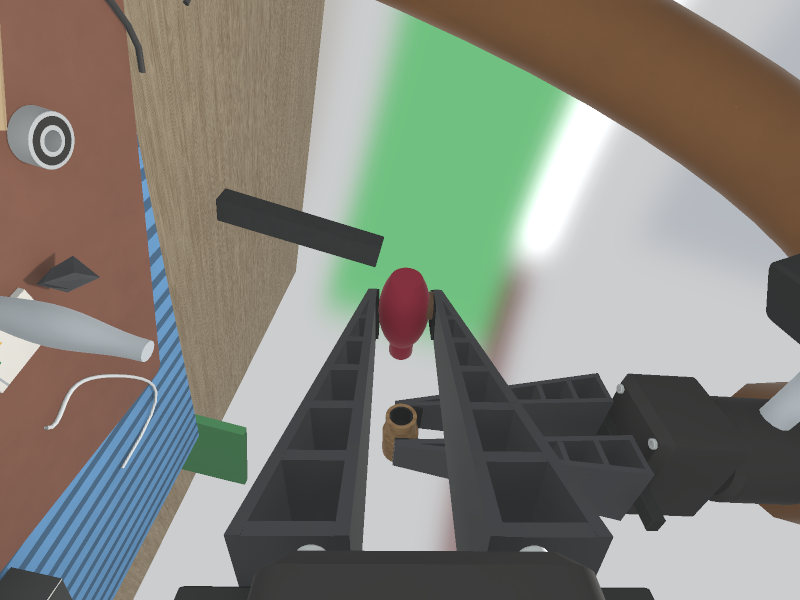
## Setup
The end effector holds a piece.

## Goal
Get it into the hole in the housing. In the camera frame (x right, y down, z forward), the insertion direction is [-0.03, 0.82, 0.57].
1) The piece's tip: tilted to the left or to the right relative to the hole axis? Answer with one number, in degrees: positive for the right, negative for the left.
-1
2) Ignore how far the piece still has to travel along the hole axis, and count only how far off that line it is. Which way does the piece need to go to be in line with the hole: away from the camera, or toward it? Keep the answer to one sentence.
It needs to go toward the camera.
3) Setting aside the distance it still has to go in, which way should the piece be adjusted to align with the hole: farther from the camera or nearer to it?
Nearer
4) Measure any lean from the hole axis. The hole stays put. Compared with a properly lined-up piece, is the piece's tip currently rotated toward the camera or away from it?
The tip is rotated 10° away from the camera.
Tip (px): (400, 351)
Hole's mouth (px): (401, 415)
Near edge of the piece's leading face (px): (400, 359)
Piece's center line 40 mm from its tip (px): (406, 285)
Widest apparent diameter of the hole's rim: 22 px
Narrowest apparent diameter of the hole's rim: 17 px
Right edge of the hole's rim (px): (412, 416)
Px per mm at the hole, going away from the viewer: 1.6
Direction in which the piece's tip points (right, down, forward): [-0.05, 0.71, 0.70]
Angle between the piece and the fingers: 74 deg
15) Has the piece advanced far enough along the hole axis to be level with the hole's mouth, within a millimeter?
No
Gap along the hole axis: 38.8 mm
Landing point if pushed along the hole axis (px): (397, 409)
